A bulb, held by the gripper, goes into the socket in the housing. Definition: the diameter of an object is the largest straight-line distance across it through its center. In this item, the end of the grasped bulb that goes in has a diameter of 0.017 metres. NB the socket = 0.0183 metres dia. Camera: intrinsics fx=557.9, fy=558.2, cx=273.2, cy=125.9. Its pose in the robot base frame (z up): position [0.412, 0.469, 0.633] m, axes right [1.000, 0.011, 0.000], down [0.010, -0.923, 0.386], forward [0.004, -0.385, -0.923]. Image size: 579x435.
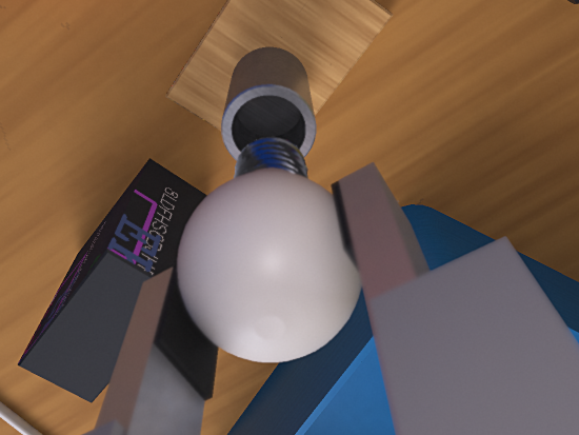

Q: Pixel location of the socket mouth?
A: (268,130)
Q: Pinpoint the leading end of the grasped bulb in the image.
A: (271,167)
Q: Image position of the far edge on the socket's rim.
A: (268,163)
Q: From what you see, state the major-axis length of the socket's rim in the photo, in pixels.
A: 75
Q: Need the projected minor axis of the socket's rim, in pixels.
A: 68
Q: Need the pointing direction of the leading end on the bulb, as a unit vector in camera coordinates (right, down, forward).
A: [0.00, -0.38, 0.92]
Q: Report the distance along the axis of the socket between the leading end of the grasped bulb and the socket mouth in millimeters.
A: 8.5 mm
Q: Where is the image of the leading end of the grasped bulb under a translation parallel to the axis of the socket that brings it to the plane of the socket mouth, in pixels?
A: (271,152)
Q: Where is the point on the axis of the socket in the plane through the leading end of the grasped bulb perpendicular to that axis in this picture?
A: (268,144)
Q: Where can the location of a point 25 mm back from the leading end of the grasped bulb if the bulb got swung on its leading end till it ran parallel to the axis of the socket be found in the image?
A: (270,226)
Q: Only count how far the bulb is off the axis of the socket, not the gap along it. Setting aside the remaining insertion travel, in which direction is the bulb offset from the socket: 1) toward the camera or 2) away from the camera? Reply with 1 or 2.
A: 2
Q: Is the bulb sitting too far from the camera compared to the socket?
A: Yes
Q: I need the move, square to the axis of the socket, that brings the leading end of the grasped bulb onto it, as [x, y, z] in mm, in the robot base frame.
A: [-0.7, 5.9, 0.0]
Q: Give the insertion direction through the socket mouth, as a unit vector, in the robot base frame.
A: [0.00, 0.00, -1.00]
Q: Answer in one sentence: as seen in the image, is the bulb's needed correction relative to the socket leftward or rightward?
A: Its needed correction is leftward.
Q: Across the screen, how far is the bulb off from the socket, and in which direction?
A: 0.8 mm to the right
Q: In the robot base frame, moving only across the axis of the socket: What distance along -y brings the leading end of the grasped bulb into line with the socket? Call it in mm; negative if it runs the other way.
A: -5.9
